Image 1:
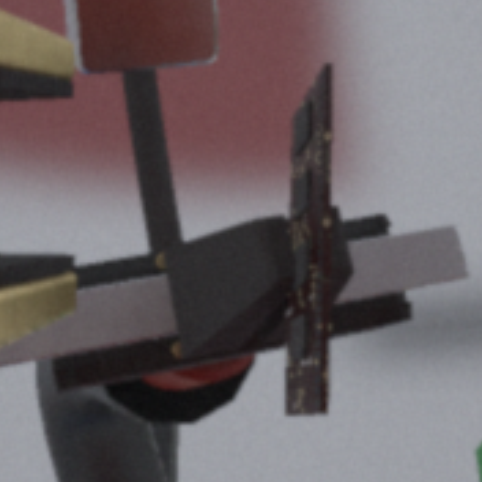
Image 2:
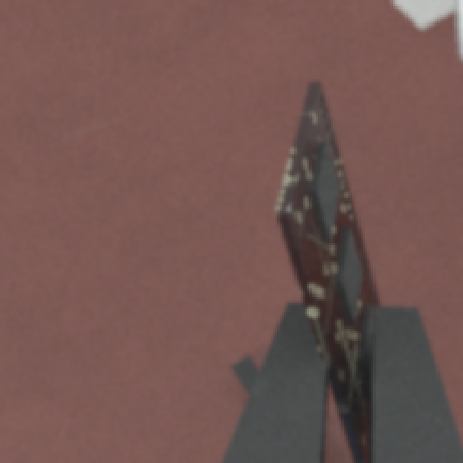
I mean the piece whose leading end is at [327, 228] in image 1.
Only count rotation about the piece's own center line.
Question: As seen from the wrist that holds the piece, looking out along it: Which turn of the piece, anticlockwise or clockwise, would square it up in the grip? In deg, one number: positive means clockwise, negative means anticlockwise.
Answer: 14
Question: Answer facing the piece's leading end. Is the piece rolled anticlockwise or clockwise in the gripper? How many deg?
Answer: clockwise, 14 degrees
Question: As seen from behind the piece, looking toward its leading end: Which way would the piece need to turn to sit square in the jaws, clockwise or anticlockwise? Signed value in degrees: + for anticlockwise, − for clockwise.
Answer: -14
